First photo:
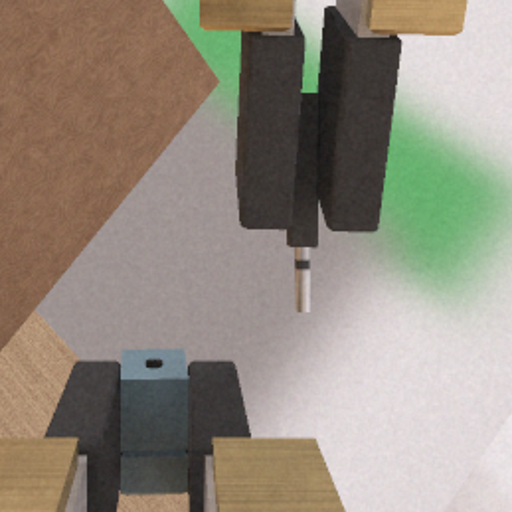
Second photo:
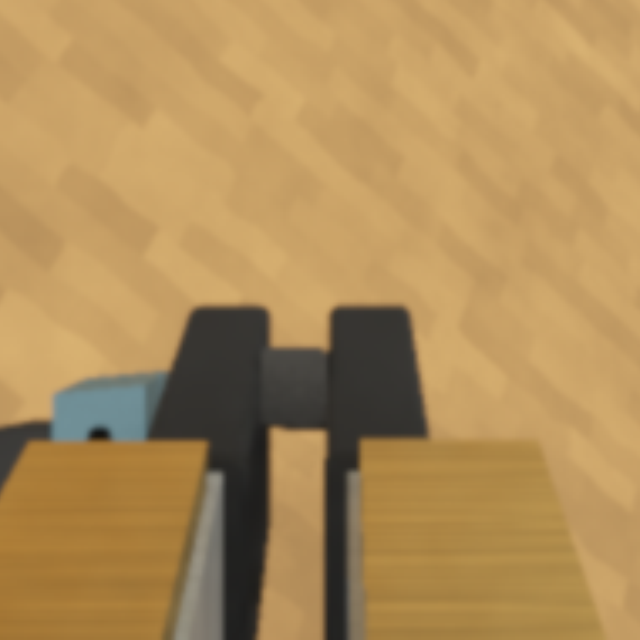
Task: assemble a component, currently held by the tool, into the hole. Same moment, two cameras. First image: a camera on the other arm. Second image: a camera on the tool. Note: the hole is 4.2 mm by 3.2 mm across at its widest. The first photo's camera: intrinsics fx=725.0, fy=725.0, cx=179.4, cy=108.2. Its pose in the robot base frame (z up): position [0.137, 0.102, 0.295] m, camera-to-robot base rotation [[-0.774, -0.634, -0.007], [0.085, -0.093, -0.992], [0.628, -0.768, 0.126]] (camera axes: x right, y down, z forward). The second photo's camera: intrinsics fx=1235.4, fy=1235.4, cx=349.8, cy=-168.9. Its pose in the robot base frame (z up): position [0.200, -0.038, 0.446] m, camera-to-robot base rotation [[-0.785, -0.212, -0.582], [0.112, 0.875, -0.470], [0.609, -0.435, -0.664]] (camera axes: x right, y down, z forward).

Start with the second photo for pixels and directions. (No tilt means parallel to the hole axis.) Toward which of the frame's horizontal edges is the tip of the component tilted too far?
Toward the bottom edge
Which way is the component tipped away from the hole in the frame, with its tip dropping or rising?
dropping
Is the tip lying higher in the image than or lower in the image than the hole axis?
Higher
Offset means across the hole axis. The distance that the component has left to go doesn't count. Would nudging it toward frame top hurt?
Yes
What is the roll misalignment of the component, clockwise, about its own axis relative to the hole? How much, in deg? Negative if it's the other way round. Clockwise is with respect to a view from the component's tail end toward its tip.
5
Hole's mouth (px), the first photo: [153, 363]
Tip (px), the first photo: [302, 310]
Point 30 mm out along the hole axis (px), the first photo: [154, 216]
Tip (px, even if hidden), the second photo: [311, 410]
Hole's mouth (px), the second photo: [99, 443]
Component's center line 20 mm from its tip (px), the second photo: [304, 400]
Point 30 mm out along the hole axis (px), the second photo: [47, 482]
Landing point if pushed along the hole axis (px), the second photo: [314, 401]
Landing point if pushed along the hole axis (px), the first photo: [301, 354]
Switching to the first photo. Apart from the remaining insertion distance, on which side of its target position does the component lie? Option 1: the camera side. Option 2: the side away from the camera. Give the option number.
2
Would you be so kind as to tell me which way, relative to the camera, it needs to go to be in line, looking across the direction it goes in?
Toward the camera
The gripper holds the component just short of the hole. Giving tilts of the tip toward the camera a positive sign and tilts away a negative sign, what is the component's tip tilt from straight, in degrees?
+10°
